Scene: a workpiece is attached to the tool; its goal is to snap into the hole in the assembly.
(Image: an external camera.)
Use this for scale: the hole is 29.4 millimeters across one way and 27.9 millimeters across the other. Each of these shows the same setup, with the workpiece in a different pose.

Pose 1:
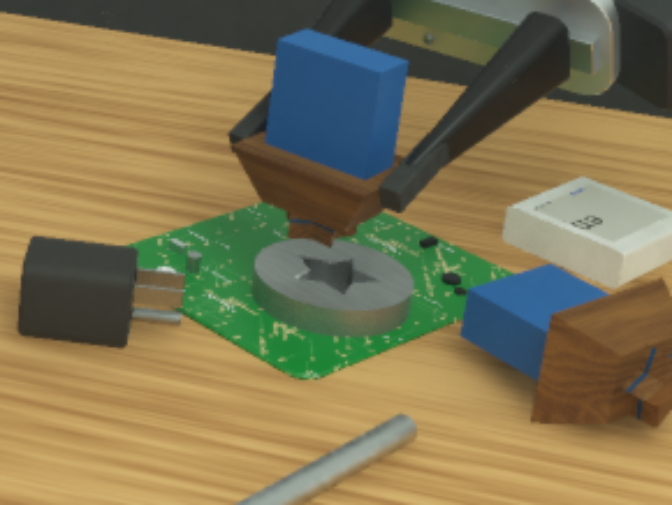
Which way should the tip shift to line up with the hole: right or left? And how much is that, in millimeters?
7.8 mm right
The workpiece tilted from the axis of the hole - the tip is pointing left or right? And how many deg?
0.0°

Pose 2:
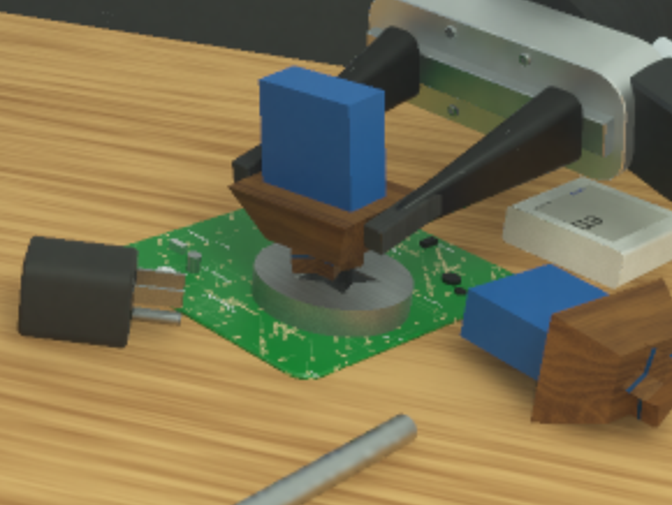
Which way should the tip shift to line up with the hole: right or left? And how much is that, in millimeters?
3.4 mm right
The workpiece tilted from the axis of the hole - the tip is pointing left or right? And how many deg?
8.5° right

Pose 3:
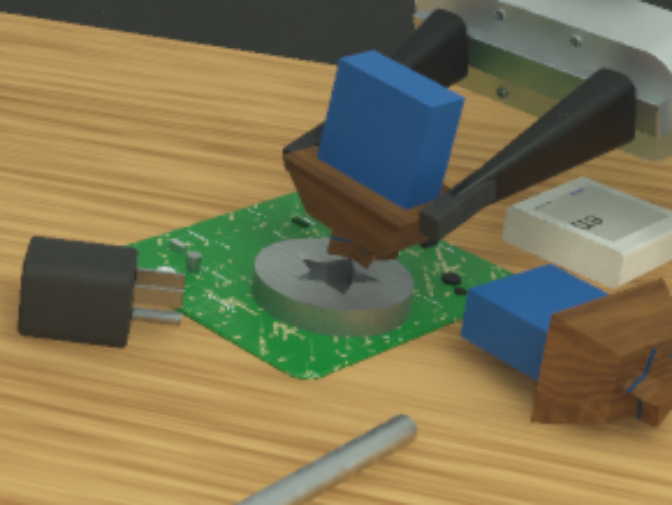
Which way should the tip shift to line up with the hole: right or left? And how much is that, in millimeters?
7.7 mm left
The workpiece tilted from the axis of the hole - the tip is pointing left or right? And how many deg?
4.6° left

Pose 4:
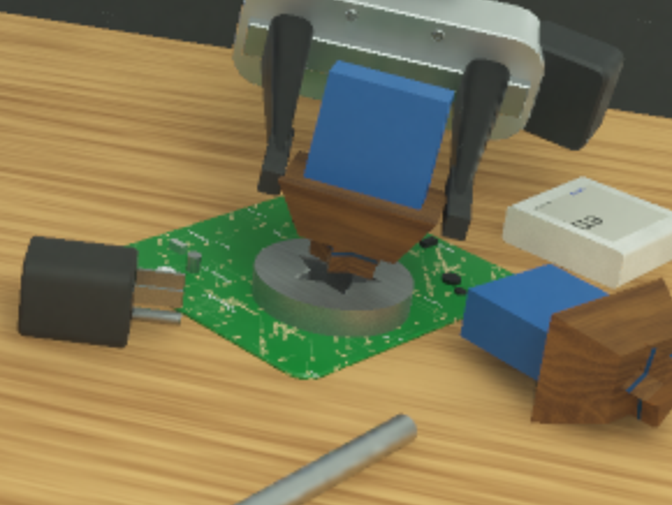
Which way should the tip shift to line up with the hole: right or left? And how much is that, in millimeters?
3.5 mm left
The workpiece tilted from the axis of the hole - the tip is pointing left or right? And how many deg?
5.7° left

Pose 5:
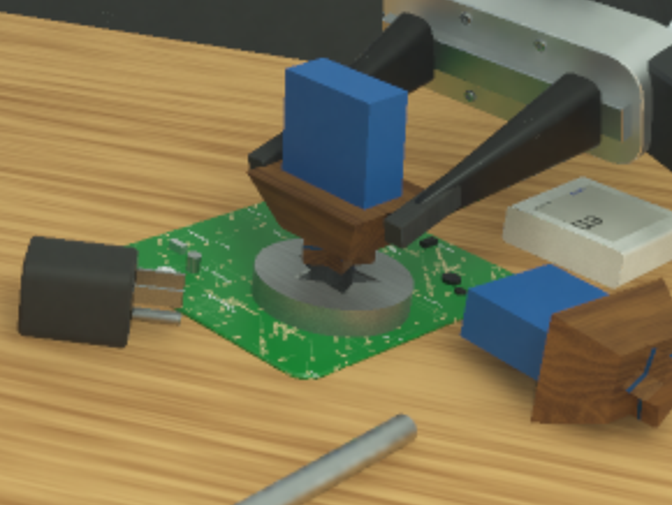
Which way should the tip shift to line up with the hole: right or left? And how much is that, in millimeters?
0.4 mm left
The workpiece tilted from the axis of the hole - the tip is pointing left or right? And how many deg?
4.7° right

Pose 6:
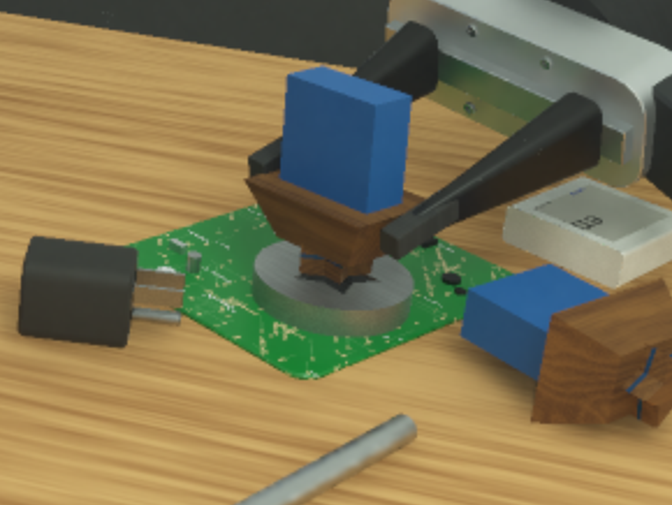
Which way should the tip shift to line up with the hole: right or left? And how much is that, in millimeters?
0.4 mm right
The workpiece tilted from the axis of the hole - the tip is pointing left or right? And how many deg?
3.1° right

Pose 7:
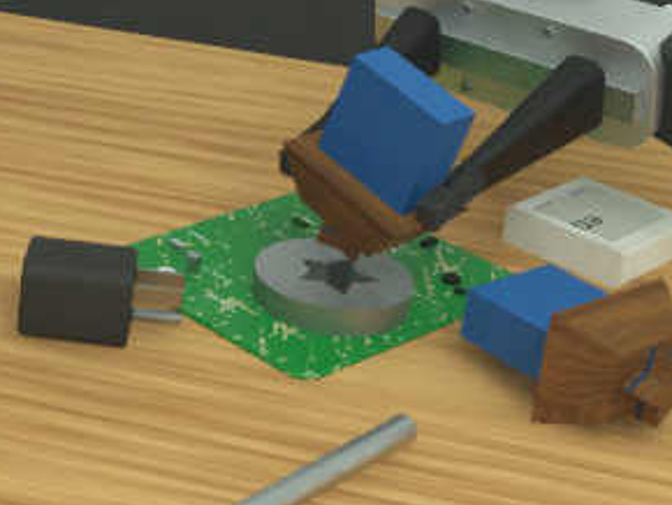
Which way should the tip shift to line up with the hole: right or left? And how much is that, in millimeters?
2.9 mm left
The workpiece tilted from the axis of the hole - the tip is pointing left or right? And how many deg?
12.4° left

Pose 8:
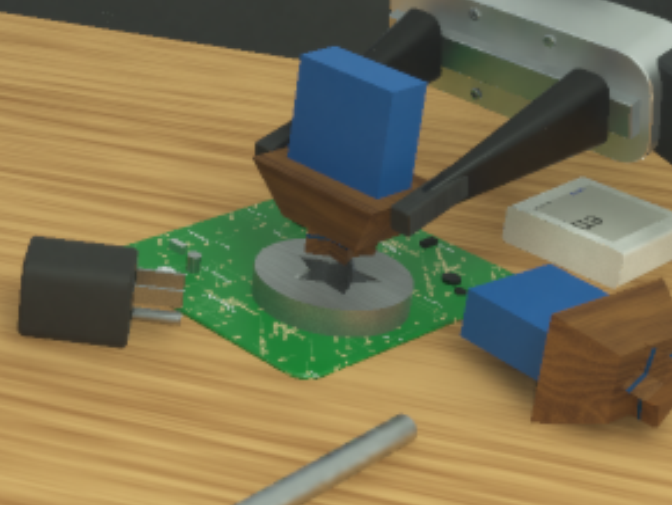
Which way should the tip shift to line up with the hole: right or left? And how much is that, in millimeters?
0.0 mm
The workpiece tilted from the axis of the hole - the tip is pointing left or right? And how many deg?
0.0°
